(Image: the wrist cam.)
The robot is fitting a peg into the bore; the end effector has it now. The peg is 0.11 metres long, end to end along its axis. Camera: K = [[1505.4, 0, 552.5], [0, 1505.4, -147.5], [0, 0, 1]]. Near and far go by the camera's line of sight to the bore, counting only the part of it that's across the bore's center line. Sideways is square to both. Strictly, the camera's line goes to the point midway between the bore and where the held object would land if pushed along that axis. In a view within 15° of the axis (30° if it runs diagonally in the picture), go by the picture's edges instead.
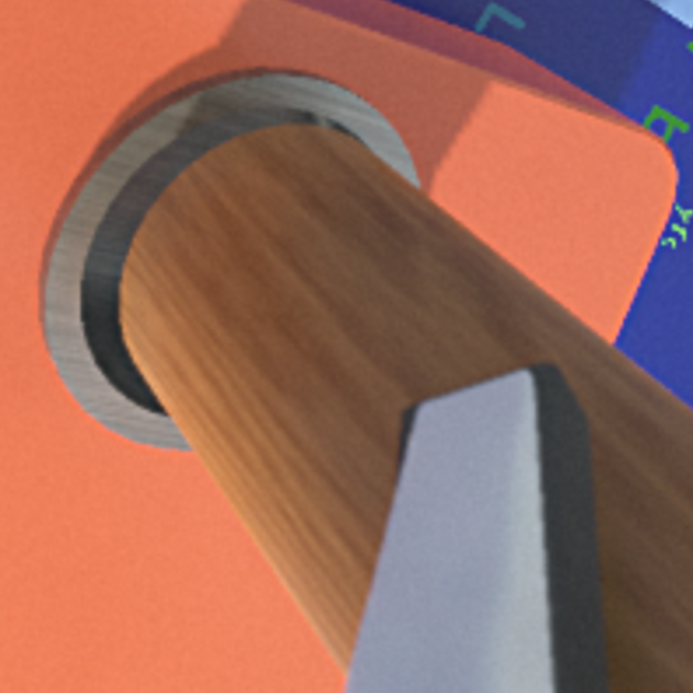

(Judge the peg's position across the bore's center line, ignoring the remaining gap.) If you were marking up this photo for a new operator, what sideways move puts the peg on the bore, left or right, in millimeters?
Left, 1 mm
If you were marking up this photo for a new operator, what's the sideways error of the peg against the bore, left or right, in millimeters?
Right, 1 mm
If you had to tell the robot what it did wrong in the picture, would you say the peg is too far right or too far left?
I'd say it's too far right.
